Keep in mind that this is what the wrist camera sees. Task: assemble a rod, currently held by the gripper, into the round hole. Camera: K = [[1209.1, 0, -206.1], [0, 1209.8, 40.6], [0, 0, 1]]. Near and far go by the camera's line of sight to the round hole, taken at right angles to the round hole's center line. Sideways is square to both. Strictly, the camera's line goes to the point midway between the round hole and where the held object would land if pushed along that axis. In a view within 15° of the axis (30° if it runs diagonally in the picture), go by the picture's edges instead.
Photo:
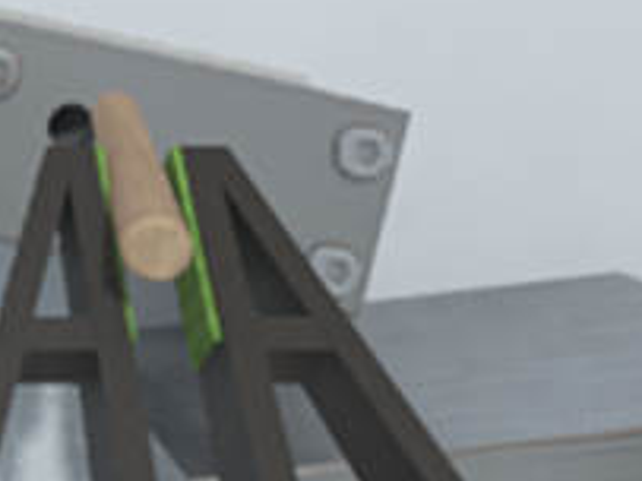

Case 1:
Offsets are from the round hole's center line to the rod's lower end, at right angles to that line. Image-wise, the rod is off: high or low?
High
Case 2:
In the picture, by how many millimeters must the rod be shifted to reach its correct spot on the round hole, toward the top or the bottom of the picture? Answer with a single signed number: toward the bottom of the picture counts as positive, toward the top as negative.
+3.6 mm
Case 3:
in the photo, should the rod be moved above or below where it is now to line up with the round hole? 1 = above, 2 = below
2
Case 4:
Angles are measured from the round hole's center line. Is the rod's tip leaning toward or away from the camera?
It's leaning away from the camera.
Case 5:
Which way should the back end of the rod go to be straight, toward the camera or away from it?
Away from the camera, by 7°.
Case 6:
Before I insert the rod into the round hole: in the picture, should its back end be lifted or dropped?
Lifted
